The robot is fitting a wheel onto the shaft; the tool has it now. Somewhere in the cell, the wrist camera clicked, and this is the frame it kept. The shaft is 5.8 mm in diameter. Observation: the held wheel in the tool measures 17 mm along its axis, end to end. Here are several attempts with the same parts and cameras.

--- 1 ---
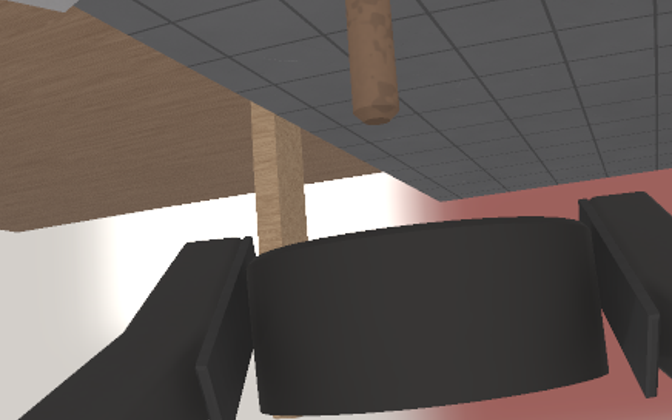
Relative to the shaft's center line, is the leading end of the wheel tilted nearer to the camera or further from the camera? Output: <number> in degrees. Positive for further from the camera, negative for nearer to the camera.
0

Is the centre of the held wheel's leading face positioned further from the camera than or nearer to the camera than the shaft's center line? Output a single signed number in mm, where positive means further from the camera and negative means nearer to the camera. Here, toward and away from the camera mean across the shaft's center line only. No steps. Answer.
0.6

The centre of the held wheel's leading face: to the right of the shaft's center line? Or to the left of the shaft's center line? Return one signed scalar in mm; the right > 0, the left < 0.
3.6

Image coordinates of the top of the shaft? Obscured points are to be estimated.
(377, 121)

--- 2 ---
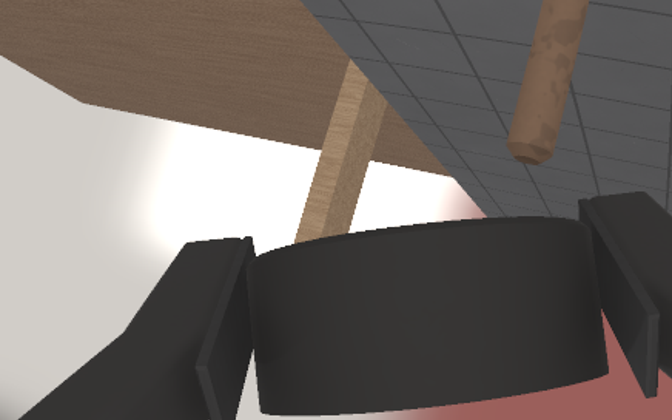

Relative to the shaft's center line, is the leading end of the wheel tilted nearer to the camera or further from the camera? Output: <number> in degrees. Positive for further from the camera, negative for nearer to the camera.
-1

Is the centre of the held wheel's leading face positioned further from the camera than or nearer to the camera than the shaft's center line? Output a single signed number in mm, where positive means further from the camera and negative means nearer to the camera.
2.9

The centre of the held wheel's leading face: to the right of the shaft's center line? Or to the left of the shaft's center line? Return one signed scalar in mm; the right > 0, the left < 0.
-9.9

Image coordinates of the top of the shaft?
(526, 160)
